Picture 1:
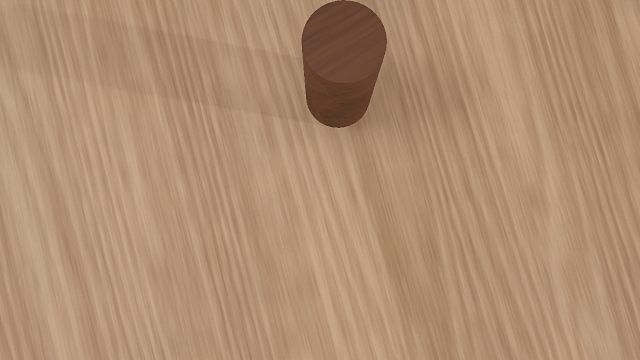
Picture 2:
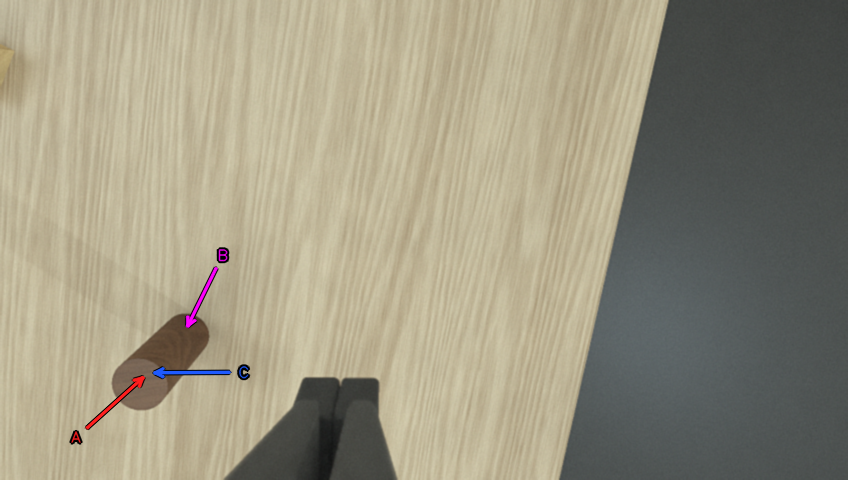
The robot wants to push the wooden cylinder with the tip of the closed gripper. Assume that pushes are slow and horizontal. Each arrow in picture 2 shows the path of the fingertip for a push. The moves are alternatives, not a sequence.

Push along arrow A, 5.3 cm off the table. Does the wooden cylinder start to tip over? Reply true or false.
true

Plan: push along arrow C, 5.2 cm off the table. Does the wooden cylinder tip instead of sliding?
Yes.
